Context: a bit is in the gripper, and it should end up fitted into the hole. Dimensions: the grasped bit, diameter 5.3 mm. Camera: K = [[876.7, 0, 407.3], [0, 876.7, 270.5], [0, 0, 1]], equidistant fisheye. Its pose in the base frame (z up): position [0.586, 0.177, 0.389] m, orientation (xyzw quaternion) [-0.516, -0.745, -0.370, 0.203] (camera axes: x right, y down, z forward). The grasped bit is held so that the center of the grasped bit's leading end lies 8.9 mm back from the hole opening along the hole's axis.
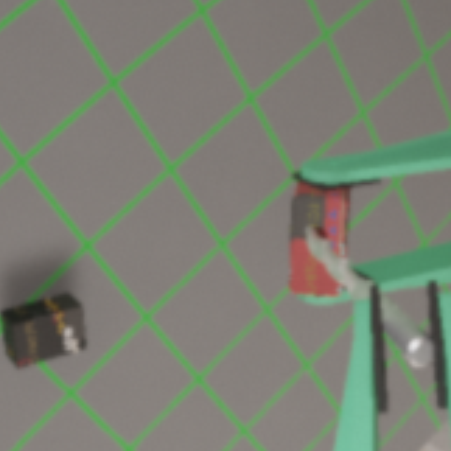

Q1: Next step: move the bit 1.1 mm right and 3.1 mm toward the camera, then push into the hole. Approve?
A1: No. That move goes the wrong way. Swing the bit's tail end 20° left and 5° away from the camera, pivoting on its leading end. Shift the bit 1.1 mm right and 3.1 mm away from the camera. Then push it straight in.
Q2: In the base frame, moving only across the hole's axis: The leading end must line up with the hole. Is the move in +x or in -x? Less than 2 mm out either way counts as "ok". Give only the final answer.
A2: +x
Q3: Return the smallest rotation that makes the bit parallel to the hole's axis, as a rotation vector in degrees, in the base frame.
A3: [18, 9, 2]
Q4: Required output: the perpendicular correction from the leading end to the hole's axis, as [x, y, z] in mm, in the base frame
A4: [2.8, 1.7, 0.5]
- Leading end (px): [311, 236]
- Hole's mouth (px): [316, 237]
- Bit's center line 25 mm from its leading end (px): [346, 272]
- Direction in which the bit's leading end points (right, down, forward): [-0.38, -0.33, 0.86]
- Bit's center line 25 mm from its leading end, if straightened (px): [303, 276]
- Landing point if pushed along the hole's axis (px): [314, 224]
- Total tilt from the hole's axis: 21°
